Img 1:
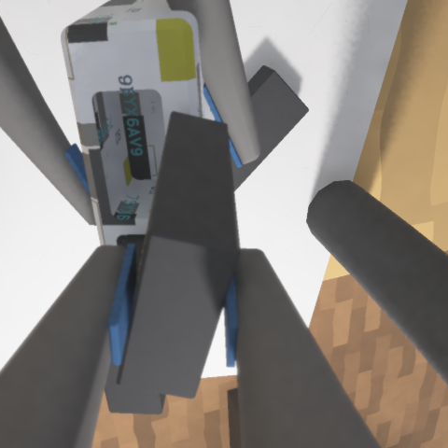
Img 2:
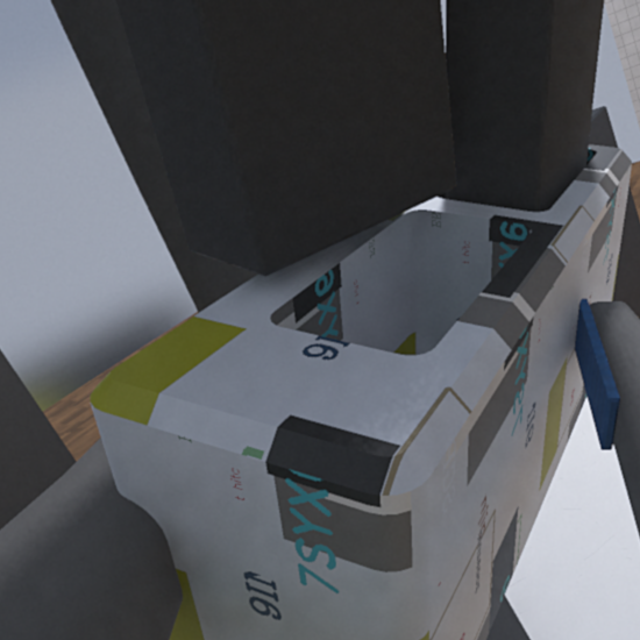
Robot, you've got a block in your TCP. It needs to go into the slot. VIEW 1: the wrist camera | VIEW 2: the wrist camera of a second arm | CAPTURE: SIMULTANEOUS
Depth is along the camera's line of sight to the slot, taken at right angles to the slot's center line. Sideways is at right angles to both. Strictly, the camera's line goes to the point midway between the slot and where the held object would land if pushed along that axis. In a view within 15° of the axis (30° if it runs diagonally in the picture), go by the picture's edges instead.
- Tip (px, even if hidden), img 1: x=185, y=176
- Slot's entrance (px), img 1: x=134, y=158
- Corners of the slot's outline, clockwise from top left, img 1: x=90, y=92, x=160, y=88, x=174, y=218, x=112, y=219
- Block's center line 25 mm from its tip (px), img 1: x=182, y=212
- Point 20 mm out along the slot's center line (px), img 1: x=120, y=186
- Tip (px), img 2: x=333, y=219
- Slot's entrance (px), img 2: x=417, y=267
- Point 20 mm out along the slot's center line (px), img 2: x=415, y=113
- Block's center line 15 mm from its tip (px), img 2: x=314, y=113
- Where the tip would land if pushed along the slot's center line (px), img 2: x=335, y=235
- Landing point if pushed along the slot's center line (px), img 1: x=186, y=173
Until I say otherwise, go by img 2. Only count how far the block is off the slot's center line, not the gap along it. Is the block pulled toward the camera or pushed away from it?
pushed
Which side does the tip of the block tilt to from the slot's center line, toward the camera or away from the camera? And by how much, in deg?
1° toward
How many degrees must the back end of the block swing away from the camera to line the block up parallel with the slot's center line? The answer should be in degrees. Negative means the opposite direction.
-1
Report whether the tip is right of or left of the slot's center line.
Left
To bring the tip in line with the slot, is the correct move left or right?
Right
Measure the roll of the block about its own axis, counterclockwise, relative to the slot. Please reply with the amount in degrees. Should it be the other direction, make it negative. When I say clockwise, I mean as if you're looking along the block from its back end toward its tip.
-17
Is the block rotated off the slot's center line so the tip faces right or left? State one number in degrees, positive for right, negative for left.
5
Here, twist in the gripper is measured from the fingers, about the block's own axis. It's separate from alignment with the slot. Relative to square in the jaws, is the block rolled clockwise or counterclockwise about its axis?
Clockwise
